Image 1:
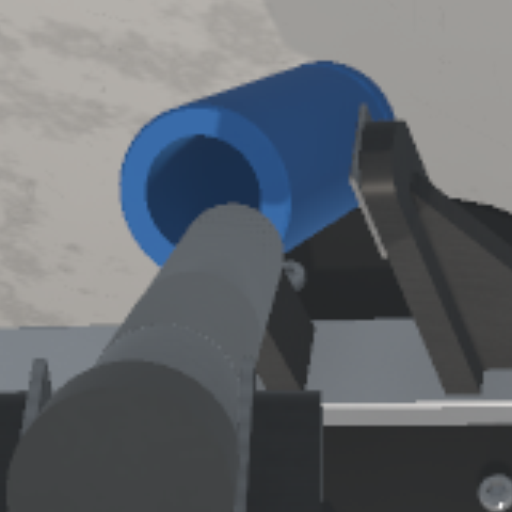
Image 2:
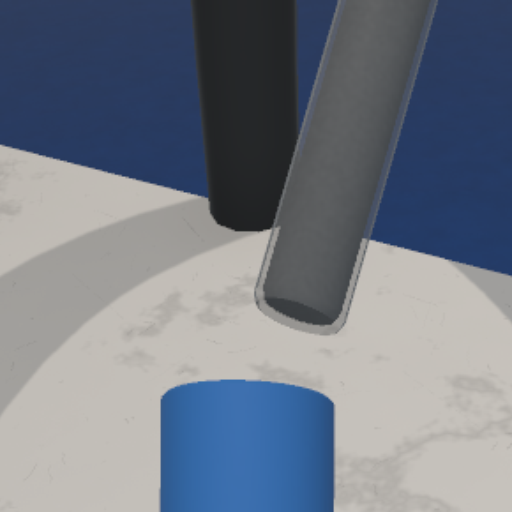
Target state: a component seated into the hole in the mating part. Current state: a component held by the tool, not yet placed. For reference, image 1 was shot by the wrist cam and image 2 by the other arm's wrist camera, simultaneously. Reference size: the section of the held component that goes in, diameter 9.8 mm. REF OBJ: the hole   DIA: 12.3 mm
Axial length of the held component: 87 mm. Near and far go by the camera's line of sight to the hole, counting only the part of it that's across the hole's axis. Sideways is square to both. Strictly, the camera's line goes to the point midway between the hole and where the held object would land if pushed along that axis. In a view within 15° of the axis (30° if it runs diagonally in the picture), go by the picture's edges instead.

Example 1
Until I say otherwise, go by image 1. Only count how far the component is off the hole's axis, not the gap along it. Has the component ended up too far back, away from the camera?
No
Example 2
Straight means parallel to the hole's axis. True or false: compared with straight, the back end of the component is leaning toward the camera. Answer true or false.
true
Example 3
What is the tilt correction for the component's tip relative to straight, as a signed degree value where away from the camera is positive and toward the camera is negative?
-15°
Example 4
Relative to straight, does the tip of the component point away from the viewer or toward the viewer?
away
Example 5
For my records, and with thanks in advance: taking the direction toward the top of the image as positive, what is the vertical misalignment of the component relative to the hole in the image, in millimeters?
-6.3 mm
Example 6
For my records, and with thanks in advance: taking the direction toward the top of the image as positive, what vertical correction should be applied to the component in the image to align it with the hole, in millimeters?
+6.3 mm
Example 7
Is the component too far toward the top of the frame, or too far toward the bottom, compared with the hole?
Too far toward the bottom
